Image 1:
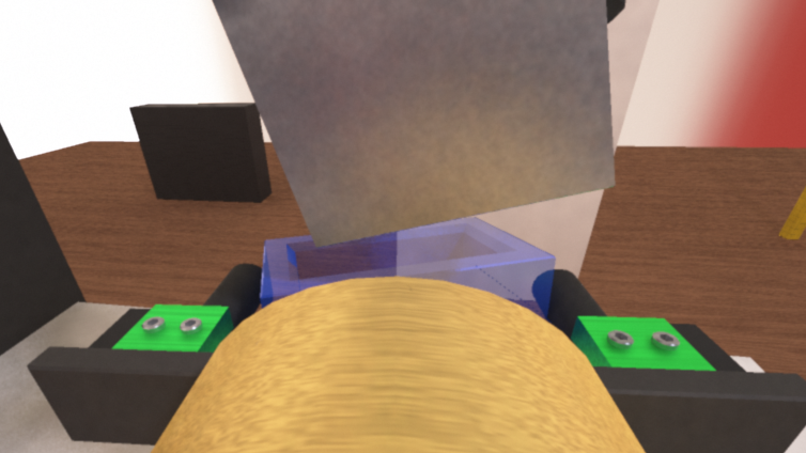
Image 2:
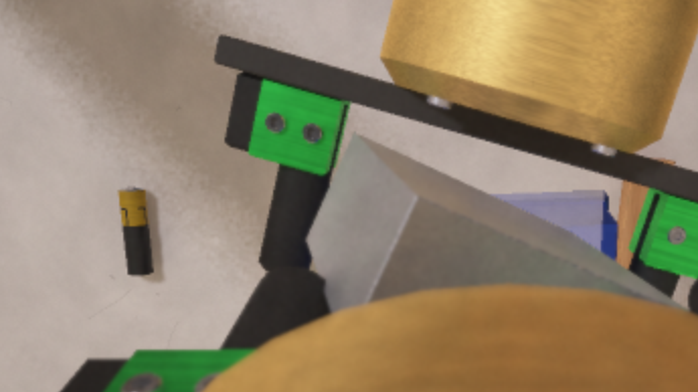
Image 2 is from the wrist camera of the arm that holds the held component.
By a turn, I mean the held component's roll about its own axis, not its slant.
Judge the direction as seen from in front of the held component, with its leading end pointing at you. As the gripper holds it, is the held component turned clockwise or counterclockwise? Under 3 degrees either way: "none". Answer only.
Counterclockwise
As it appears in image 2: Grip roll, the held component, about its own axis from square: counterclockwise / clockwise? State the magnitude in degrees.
29 degrees clockwise
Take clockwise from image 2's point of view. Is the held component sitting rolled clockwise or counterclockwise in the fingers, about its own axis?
Clockwise
